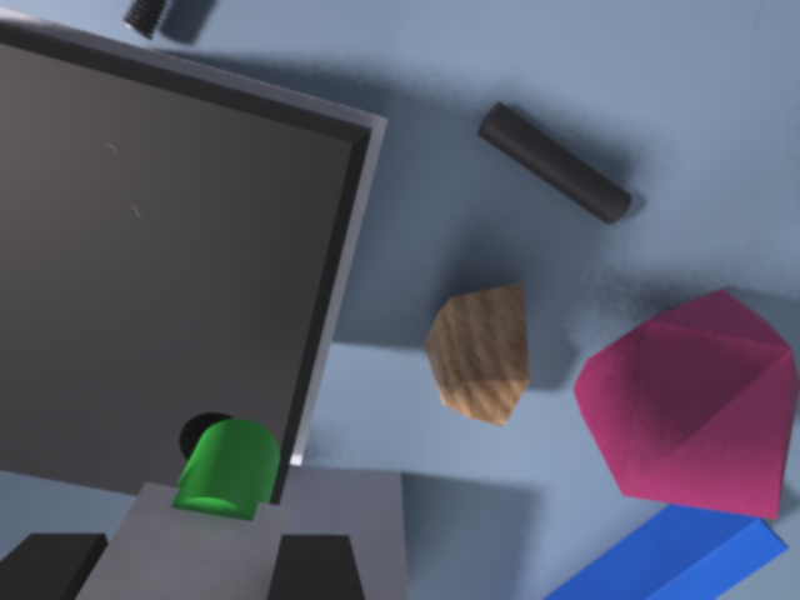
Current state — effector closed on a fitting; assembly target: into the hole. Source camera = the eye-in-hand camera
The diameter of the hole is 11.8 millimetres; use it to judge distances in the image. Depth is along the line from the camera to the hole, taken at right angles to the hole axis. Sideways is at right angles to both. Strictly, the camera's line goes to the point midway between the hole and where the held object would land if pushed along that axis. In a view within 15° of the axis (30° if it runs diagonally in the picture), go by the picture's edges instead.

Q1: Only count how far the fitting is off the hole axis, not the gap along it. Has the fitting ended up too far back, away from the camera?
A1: No

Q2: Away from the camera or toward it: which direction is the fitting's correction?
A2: Away from the camera.

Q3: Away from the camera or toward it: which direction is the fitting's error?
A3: Toward the camera.

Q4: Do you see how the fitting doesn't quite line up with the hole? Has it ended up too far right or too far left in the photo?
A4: It's ended up too far right.

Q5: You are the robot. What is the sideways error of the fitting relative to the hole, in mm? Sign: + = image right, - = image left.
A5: +3.6 mm

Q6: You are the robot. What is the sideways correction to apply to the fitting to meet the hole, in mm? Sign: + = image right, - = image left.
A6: -3.6 mm
